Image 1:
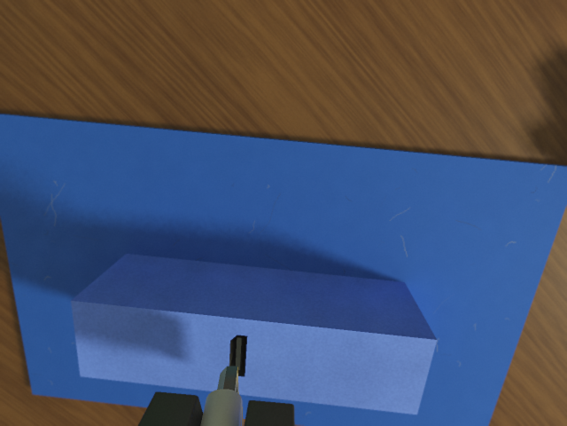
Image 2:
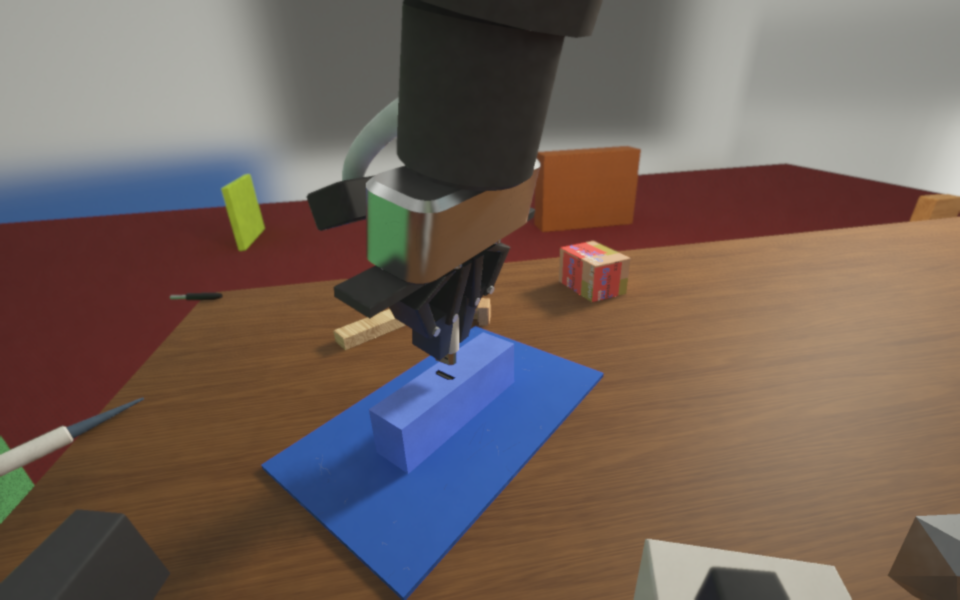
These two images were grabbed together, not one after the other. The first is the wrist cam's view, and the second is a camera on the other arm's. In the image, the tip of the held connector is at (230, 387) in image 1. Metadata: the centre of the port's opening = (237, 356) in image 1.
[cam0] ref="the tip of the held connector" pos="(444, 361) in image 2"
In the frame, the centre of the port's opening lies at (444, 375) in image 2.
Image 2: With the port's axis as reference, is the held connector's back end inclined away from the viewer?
Yes

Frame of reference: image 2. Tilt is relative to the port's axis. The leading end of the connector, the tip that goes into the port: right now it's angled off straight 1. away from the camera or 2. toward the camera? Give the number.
2

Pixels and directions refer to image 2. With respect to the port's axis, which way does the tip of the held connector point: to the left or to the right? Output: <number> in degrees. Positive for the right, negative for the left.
-3.6

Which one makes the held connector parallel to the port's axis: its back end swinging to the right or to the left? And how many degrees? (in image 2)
3.6° left
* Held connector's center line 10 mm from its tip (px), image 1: (225, 422)
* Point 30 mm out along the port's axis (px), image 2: (440, 332)
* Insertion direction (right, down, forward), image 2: [0.04, 0.90, 0.44]
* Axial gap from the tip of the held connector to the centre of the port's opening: 1.03 cm
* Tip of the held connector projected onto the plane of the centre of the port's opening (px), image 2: (445, 376)
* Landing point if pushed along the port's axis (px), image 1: (237, 359)

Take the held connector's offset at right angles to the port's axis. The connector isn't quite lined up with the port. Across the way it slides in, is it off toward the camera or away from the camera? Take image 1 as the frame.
away

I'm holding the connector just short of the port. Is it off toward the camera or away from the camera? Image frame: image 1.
It's off away from the camera.
